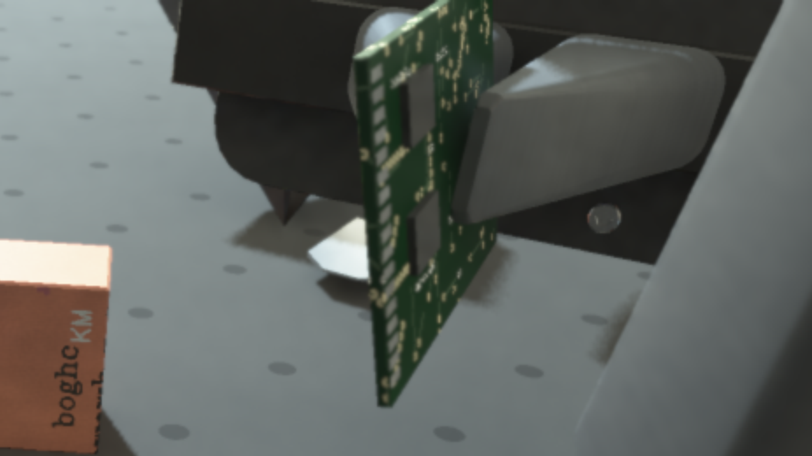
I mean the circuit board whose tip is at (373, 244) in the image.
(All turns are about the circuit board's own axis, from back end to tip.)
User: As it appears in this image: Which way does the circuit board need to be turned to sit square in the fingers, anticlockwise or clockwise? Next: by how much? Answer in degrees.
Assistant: 14.4 deg clockwise
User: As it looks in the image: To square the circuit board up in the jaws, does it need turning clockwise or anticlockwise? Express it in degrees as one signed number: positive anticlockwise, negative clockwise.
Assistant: -14.4
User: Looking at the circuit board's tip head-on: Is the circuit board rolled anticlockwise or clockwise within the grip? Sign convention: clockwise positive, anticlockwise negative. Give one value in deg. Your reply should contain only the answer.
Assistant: -14.4
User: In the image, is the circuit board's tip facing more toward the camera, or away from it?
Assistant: toward
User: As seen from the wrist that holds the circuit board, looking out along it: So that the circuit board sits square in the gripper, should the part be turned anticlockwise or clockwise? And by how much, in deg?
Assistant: 14.4 deg anticlockwise
